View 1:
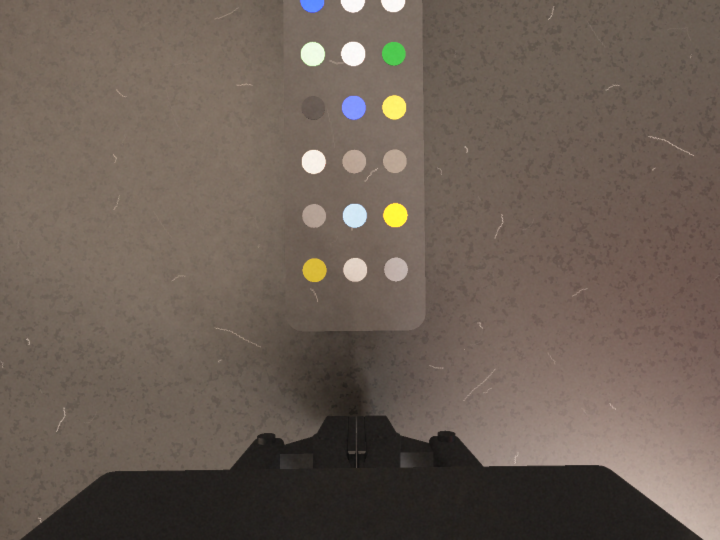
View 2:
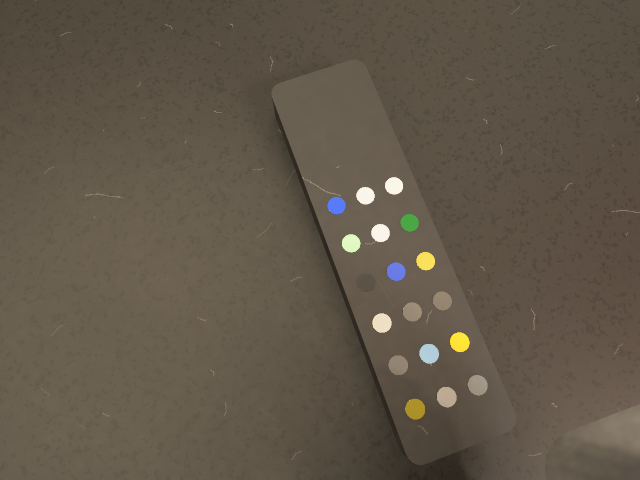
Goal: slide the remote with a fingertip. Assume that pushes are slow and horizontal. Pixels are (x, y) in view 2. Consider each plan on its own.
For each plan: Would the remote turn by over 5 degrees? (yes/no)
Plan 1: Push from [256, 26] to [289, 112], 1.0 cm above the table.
no
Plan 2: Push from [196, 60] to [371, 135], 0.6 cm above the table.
yes
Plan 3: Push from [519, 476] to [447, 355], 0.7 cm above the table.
no
